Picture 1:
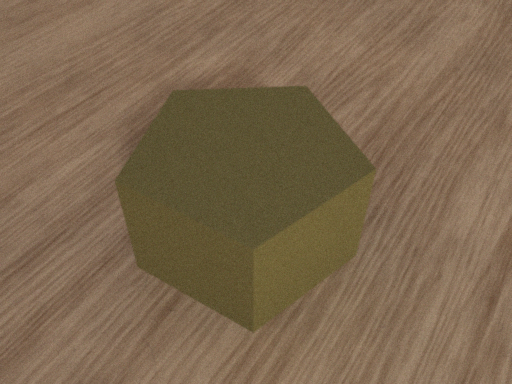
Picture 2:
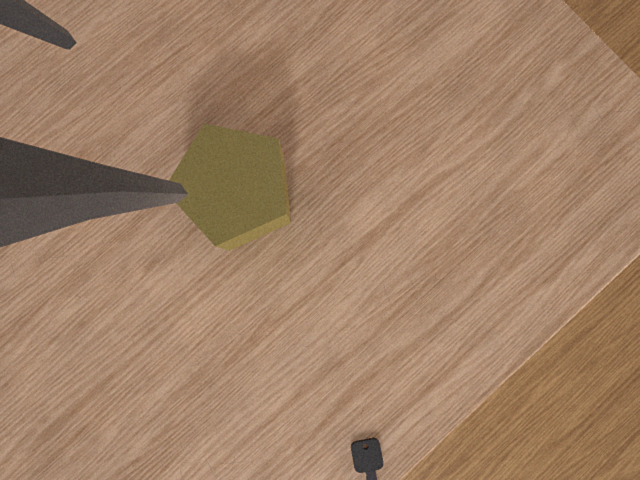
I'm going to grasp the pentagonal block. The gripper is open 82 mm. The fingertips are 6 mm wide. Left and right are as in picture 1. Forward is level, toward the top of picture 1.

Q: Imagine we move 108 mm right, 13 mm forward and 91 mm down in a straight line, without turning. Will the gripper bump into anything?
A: No.
